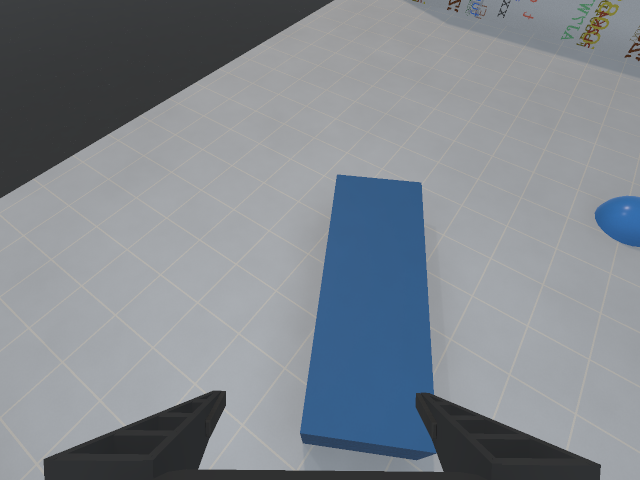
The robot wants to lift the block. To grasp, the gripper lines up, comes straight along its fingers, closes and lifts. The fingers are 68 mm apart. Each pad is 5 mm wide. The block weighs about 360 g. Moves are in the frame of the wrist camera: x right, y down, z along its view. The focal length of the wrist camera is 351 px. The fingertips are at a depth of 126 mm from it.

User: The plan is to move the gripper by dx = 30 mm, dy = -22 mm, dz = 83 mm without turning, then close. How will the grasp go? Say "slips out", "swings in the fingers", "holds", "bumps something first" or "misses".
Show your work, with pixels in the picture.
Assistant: Open fingertips: (314, 298) and (428, 299)
Their height above the table: 28 mm
Way in: clear.
The fingers overlap it by 17 mm from their tips.
Width at the pads: 62 mm
Once gripped, the pads press on it about 5° from head-on.
Weight: about 360 g
Center of mass: (370, 294)
The pads can hold that.
Answer: holds

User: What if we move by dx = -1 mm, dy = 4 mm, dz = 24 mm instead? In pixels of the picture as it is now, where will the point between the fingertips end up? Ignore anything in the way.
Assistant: (319, 382)

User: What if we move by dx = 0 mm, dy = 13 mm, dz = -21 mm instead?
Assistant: (321, 473)

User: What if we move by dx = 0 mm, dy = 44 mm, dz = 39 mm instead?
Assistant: (320, 454)
